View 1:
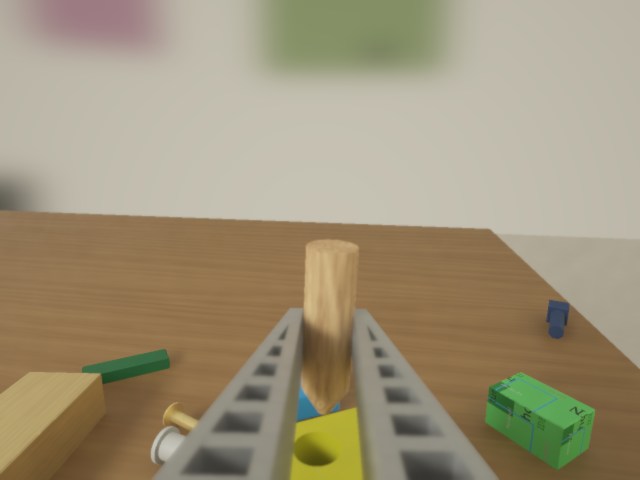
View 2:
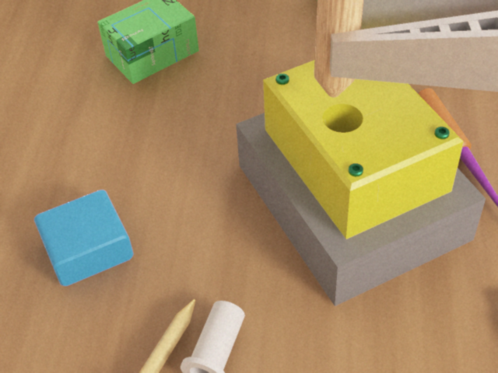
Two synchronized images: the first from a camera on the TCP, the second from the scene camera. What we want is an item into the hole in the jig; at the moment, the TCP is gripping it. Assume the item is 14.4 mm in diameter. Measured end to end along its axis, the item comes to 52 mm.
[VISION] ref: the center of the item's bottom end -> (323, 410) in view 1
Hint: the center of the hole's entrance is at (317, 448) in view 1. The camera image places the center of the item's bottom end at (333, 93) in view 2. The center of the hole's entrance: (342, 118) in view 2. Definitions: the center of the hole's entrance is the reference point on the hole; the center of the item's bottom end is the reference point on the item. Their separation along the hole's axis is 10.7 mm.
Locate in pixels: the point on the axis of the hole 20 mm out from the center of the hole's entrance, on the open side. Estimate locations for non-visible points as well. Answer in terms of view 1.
(317, 389)
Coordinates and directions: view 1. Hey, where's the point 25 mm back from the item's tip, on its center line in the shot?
(327, 336)
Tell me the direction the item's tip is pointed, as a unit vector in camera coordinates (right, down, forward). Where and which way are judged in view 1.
[-0.04, 0.97, 0.26]
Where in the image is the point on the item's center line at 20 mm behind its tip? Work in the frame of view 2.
(336, 48)
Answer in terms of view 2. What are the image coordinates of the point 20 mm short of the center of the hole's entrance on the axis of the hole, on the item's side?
(345, 76)
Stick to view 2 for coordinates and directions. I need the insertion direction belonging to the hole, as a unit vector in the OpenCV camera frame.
[0.05, 0.64, 0.77]
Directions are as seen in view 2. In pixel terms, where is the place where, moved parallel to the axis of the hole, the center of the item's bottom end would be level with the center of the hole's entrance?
(332, 114)
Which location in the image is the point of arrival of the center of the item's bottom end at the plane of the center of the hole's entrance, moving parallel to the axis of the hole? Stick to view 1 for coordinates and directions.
(323, 440)
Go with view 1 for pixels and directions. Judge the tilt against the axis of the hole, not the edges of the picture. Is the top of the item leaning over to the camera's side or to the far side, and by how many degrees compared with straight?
To the camera's side, 2 degrees.
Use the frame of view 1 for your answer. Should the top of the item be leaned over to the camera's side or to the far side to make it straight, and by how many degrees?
To the far side, 2 degrees.
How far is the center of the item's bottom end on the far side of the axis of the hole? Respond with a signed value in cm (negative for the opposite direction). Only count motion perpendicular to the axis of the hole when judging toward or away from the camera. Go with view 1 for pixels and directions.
+0.35
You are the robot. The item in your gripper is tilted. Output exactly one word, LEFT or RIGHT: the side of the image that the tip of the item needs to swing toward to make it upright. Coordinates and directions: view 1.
RIGHT
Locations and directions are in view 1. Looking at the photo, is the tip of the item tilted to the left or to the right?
To the left.
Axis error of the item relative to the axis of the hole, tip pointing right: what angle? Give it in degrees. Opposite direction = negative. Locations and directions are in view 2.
-1
